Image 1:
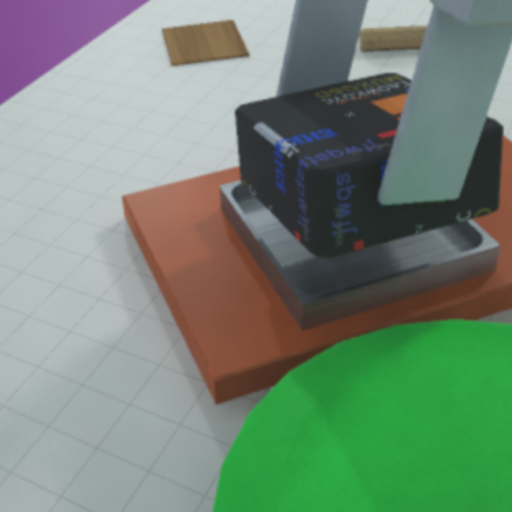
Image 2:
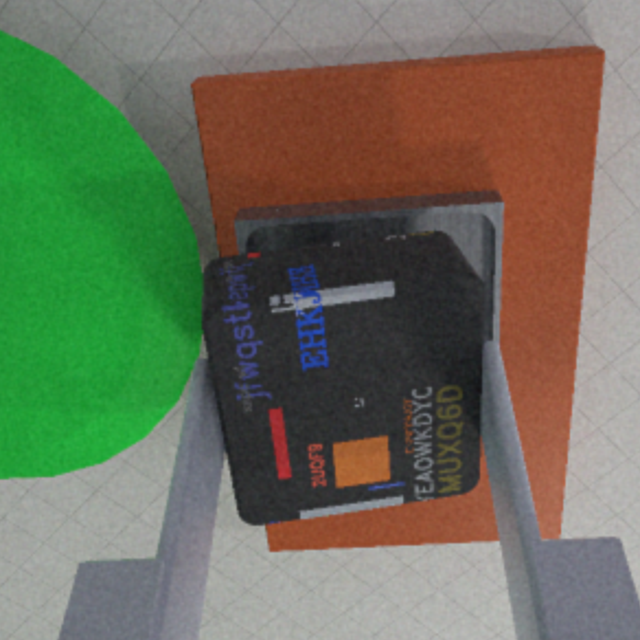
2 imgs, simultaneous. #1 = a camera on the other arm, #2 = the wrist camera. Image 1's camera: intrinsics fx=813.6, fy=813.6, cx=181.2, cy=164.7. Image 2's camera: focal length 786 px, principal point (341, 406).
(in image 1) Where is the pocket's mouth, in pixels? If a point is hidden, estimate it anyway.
(349, 213)
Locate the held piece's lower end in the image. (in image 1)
(361, 195)
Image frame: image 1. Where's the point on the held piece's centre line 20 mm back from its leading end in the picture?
(359, 128)
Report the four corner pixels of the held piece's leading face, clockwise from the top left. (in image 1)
(240, 181), (393, 144), (500, 211), (319, 261)
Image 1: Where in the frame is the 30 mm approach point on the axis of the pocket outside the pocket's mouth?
(353, 126)
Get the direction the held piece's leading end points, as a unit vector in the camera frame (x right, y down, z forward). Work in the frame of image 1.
[0.11, 0.91, 0.41]
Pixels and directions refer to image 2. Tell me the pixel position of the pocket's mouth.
(374, 333)
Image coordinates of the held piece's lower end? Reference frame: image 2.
(337, 354)
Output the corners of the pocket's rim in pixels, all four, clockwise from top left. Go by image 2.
(241, 227), (496, 209), (490, 424), (272, 436)
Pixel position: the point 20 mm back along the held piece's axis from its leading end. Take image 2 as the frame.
(351, 400)
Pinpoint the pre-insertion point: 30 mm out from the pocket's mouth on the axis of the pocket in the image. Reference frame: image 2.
(377, 398)
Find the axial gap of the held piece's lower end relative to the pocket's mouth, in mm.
13 mm
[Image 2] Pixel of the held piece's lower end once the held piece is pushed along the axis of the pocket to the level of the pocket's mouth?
(339, 329)
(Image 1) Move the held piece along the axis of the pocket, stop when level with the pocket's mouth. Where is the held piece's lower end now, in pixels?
(359, 231)
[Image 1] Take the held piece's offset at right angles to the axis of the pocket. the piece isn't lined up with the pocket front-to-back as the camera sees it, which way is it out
forward, toward the camera
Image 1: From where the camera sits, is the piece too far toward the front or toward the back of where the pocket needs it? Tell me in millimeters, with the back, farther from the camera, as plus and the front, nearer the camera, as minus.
-8 mm
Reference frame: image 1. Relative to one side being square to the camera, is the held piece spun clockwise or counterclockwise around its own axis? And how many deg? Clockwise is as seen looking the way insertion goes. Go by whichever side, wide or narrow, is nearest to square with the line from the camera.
Counterclockwise, 29°
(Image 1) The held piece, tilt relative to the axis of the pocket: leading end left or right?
Right
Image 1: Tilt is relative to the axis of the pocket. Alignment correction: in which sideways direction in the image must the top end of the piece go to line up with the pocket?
Right
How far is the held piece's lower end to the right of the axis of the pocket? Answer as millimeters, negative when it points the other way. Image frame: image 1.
3
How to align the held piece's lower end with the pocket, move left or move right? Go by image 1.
Left
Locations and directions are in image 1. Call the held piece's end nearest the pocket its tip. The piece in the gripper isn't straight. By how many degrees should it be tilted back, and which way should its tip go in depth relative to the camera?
8°, tip away from the camera
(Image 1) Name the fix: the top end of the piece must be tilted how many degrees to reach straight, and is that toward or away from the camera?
8 degrees toward the camera
